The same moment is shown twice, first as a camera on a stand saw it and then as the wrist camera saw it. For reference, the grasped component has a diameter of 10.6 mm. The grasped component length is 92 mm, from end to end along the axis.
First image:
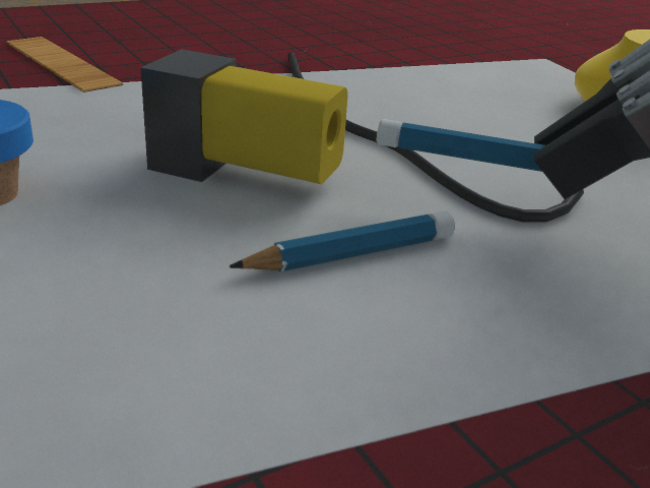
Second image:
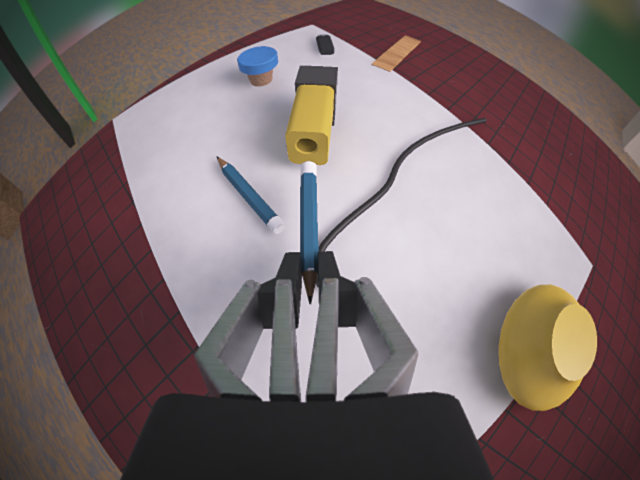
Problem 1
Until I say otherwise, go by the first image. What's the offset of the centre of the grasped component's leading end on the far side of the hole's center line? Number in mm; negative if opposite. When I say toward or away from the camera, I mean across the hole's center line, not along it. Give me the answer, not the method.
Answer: +2.7

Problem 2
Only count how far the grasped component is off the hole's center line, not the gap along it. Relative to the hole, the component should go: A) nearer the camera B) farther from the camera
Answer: A

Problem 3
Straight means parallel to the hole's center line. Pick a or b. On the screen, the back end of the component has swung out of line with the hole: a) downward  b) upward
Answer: b

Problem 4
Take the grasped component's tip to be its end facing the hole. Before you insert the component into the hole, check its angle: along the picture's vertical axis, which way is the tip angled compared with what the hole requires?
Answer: Down

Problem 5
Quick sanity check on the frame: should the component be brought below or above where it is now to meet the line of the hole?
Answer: Below

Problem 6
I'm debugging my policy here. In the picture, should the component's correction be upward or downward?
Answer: Downward

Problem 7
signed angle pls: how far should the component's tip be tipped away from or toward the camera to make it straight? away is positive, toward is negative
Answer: +7°

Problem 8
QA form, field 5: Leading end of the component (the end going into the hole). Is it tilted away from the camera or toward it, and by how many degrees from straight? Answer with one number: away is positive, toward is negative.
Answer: -7°

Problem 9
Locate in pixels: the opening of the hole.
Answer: (333, 129)

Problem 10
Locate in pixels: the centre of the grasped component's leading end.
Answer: (378, 131)

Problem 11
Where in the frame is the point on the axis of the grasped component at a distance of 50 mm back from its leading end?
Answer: (500, 151)

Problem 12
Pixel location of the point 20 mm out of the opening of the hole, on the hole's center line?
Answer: (379, 138)

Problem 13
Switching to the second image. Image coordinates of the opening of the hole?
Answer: (306, 146)

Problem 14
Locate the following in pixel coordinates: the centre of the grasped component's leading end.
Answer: (308, 165)

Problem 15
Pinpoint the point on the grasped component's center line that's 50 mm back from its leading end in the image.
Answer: (309, 233)

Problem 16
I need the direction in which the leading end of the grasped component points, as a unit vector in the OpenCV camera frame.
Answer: [-0.04, -0.92, 0.40]

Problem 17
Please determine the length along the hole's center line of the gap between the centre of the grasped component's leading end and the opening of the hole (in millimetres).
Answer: 18.3 mm

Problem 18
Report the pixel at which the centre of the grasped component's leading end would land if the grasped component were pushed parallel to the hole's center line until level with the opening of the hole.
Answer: (311, 145)

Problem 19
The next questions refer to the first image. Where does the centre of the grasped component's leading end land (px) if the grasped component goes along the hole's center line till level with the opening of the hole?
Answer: (337, 123)
